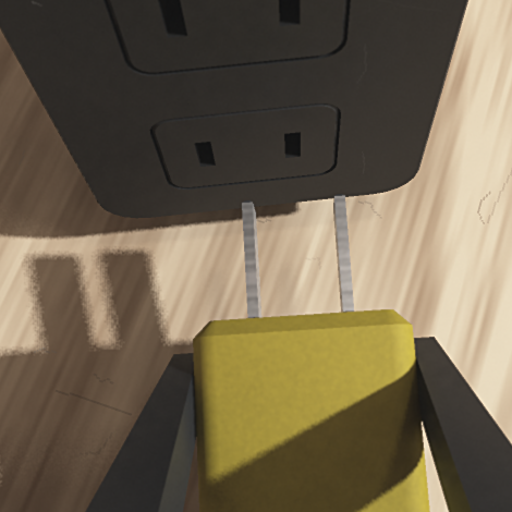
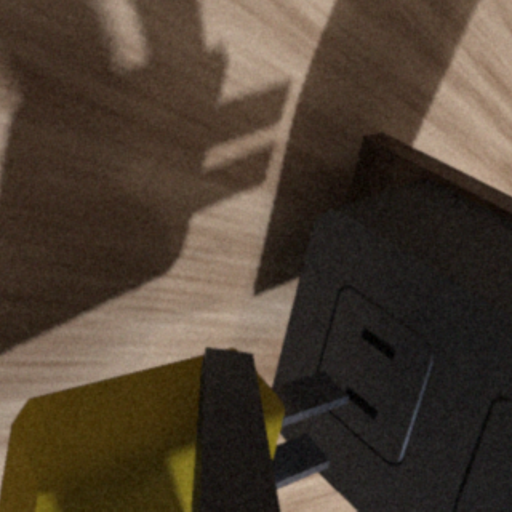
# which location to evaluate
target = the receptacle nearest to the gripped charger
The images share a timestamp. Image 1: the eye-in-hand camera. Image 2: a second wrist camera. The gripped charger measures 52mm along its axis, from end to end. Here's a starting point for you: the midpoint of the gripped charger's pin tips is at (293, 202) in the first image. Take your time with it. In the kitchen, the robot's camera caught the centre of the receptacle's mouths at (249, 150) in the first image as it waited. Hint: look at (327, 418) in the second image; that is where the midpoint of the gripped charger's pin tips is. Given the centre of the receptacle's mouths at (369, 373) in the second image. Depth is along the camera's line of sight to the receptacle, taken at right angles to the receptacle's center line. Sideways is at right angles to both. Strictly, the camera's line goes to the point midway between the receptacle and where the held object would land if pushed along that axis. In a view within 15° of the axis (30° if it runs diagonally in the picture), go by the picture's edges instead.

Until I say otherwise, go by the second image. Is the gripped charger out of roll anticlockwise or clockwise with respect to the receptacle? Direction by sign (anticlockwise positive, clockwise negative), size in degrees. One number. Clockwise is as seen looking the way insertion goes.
+2

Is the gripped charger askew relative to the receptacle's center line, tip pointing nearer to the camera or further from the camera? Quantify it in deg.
nearer, 3°

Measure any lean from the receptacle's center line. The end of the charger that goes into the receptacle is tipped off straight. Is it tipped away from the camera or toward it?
toward

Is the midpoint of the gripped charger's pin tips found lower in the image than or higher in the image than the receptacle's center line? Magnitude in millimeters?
lower, 2.2 mm

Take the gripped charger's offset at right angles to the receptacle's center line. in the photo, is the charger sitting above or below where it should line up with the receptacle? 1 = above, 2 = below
2

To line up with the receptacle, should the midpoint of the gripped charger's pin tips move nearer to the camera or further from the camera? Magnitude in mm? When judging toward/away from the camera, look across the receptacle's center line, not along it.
nearer, 5.1 mm

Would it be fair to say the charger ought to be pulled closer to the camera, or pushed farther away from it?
pulled

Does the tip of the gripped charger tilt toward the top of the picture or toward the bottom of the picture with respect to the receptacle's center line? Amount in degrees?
down, 10°

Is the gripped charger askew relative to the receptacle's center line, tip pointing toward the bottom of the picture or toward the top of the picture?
down
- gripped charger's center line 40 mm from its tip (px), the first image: (313, 497)
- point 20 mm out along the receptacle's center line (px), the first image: (261, 279)
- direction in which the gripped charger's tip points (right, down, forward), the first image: [-0.06, -0.98, 0.20]
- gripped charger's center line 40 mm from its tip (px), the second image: (102, 501)
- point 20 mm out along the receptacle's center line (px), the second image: (292, 424)
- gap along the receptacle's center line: 8.8 mm
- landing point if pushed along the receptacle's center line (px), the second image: (358, 396)
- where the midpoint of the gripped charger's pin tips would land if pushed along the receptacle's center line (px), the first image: (287, 148)
